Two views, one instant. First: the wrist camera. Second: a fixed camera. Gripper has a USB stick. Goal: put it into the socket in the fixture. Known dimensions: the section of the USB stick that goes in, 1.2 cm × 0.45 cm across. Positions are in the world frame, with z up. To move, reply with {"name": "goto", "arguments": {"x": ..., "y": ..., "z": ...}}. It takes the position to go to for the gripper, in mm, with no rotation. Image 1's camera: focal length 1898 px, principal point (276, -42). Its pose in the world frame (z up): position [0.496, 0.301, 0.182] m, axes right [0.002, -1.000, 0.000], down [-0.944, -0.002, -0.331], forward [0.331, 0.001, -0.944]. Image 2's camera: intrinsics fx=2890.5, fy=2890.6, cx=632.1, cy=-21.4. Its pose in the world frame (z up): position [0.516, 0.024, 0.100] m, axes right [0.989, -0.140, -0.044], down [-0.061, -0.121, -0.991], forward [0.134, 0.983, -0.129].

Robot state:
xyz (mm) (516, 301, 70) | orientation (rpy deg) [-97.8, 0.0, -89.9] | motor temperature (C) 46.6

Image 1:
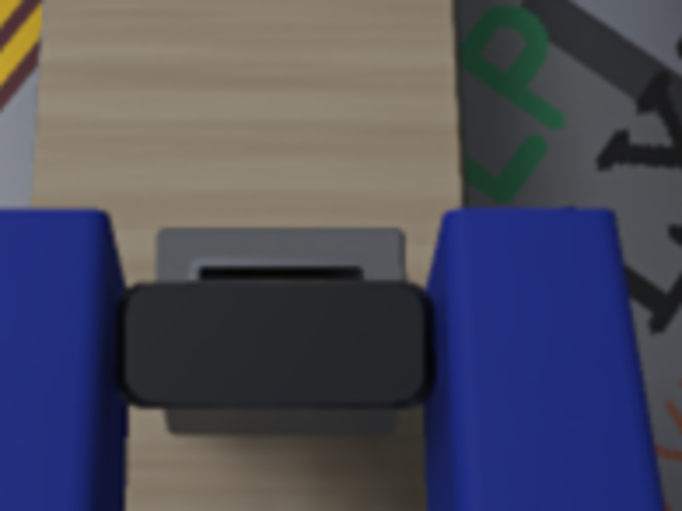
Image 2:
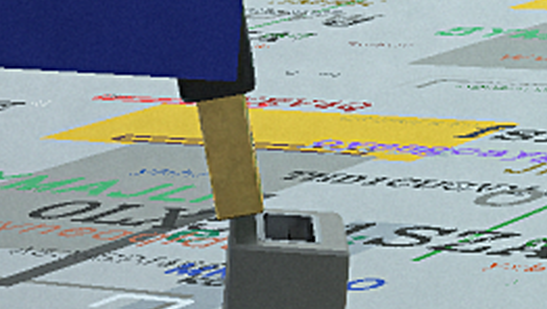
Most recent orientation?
[-97.8, 0.0, -89.9]
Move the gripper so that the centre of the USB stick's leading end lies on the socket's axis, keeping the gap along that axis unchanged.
{"name": "goto", "arguments": {"x": 521, "y": 301, "z": 69}}
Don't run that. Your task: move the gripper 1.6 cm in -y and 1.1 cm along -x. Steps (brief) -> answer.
Now at (516, 301, 70)
Move by (-11, -16, 0)
x: 516 - 11 = 505
y: 301 - 16 = 285
z: 70 + 0 = 70
Answer: {"name": "goto", "arguments": {"x": 505, "y": 285, "z": 70}}
